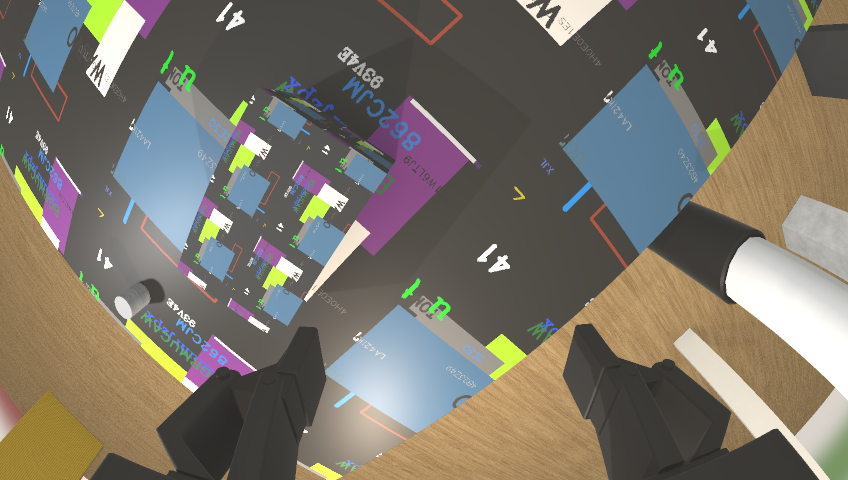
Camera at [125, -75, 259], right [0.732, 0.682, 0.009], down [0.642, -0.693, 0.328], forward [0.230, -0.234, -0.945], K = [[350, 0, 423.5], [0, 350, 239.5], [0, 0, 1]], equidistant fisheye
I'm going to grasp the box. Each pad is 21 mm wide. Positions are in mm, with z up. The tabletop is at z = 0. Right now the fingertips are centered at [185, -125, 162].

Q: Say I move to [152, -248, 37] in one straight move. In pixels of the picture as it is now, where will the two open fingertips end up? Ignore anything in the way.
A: [245, 318] and [349, 324]

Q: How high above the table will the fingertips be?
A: 37 mm

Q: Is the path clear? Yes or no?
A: No

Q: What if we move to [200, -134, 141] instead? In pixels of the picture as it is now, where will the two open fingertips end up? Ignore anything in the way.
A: [350, 358] and [554, 355]

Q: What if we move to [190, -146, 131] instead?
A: [322, 346] and [514, 347]

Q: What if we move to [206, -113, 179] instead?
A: [385, 405] and [636, 386]

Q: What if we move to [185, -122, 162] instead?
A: [326, 350] and [574, 346]

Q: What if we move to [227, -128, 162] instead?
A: [405, 417] and [610, 401]

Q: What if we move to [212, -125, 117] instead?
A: [390, 330] and [566, 326]

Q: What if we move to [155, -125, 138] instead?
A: [279, 274] and [504, 276]

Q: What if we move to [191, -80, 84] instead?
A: [421, 217] and [580, 219]
